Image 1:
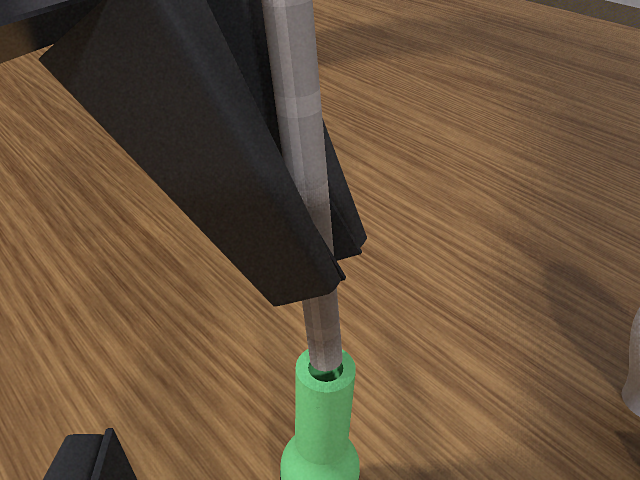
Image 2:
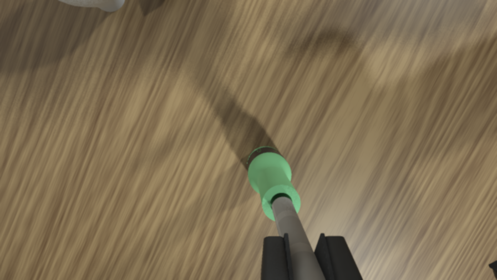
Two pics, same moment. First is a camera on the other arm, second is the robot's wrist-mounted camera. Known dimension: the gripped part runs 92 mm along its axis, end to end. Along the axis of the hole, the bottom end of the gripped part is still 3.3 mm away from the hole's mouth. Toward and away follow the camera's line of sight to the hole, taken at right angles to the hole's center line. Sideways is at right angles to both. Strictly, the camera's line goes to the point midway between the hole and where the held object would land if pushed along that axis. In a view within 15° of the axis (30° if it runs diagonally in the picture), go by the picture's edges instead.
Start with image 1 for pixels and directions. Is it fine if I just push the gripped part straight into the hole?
No. Tilt the gripped part's rear end 7° right, pivoting on its tip. Then guide it straight in.
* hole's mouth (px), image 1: (325,367)
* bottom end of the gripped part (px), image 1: (326,358)
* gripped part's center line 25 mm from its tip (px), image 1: (317,279)
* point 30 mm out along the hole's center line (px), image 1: (331,275)
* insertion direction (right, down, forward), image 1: [-0.03, 0.79, 0.61]
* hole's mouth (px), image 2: (281,203)
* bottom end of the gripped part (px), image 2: (282,206)
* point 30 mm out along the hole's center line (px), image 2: (296,242)
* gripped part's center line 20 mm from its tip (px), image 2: (293,238)
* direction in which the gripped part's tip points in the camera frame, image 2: [-0.04, -0.24, 0.97]
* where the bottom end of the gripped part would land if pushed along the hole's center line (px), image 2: (281,203)
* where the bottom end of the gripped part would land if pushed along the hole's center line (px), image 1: (325,367)
